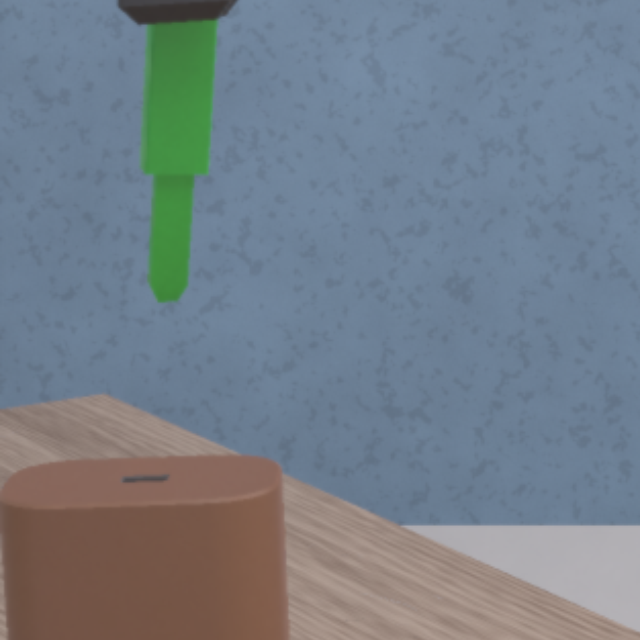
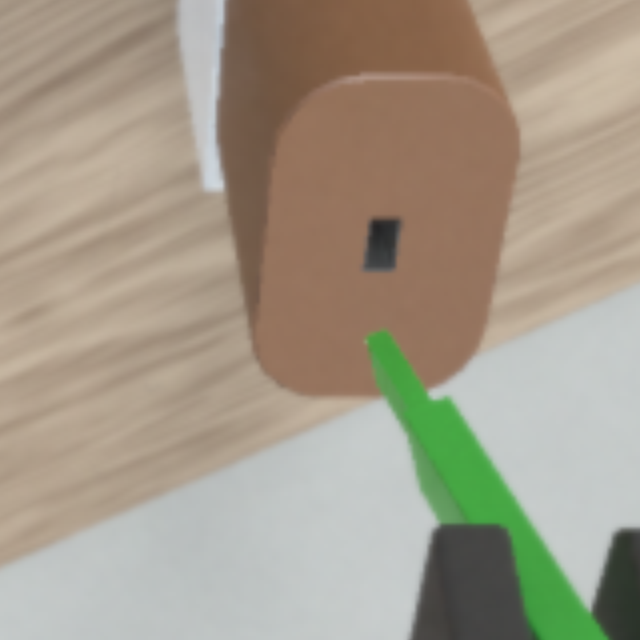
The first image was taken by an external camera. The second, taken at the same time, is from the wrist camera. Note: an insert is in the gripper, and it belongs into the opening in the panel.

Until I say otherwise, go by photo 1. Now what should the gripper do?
Tilt the insert's tail end 6° left and 8° away from the camera, pivoting on its leading end. Roll it 18° clockwise, as seen from its tail end. Move the insert 3.3 mm left and 3.4 mm towards the camera. Then guide it straight in.
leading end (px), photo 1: [166, 300]
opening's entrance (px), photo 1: [145, 478]
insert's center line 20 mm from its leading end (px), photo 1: [176, 124]
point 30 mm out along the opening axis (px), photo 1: [130, 208]
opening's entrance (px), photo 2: [382, 245]
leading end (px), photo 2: [374, 345]
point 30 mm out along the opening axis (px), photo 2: [443, 466]
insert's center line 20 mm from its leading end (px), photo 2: [459, 483]
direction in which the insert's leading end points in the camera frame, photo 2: [-0.14, -0.60, 0.79]
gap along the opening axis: 19.0 mm
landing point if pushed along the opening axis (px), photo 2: [341, 213]
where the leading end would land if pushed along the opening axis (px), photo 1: [175, 469]
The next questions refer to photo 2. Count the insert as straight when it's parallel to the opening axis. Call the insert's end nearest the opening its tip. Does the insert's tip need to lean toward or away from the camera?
It needs to lean toward the camera.
